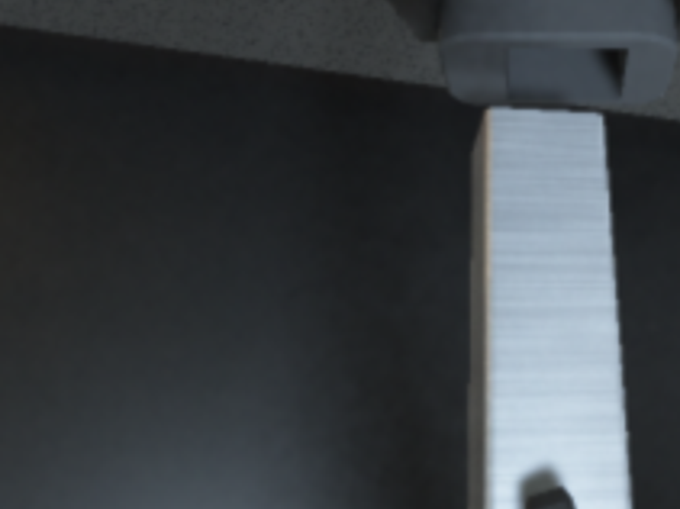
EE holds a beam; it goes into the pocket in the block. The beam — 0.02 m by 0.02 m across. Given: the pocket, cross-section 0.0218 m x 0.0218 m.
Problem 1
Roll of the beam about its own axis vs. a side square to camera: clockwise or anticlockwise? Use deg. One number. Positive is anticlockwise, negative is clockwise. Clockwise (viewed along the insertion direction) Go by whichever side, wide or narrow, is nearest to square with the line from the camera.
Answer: -11
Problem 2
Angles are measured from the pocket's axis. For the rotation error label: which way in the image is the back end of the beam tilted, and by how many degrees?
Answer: Right, 2°
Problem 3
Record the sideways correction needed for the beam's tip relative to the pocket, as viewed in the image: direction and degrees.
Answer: Right, 2°
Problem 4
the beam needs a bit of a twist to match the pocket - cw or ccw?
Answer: ccw
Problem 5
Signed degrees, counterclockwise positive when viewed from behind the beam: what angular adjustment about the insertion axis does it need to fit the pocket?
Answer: +12
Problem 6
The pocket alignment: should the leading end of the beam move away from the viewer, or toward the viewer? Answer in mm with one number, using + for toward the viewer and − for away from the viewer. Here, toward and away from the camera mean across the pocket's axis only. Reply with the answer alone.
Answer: -0.1
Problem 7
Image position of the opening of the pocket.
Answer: (564, 75)
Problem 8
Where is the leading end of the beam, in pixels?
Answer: (535, 135)
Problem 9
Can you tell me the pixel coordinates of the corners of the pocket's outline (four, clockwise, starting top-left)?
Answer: (501, 47), (628, 47), (620, 99), (508, 99)
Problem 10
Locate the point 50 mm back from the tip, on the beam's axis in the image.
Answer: (544, 452)
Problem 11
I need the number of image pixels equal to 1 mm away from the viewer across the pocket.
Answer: 2.4
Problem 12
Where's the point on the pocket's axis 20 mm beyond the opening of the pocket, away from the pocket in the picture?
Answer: (565, 180)
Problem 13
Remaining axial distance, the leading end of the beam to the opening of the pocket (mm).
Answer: 11.7 mm
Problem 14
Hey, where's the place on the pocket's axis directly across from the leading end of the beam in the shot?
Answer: (565, 135)
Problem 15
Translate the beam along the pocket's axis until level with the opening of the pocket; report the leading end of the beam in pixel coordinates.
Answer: (536, 74)
